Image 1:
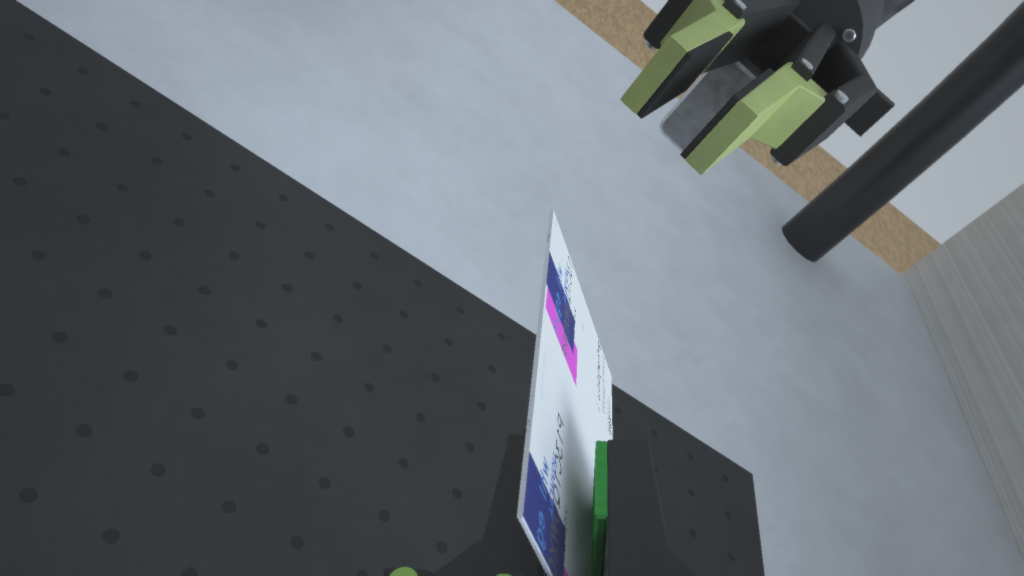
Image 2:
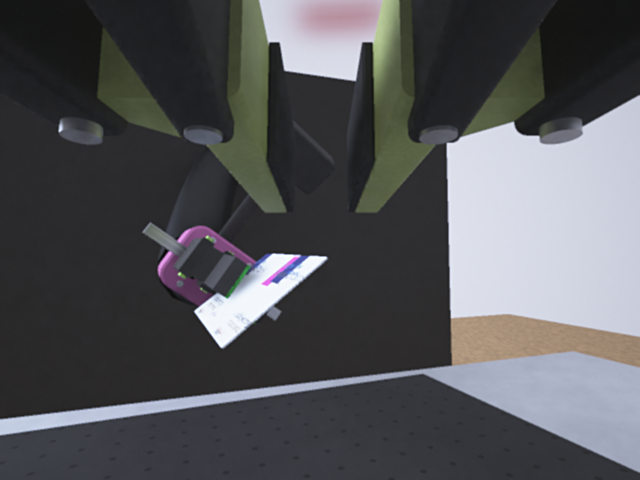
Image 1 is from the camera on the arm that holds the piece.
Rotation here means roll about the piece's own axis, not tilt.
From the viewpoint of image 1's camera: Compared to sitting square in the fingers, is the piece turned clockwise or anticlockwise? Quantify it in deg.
anticlockwise, 17 deg

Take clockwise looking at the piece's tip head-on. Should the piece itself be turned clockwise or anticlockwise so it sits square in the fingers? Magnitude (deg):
anticlockwise, 17 deg

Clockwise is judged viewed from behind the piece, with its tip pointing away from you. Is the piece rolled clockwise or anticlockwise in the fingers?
anticlockwise
